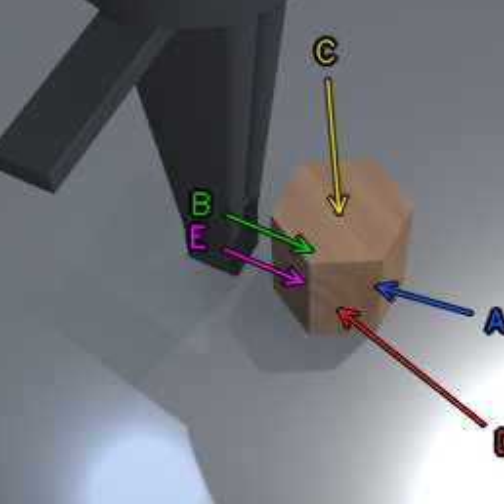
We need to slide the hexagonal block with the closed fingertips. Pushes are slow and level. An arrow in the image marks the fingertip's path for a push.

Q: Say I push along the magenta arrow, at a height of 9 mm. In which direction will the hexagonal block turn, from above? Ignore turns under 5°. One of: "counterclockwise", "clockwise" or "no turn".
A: counterclockwise
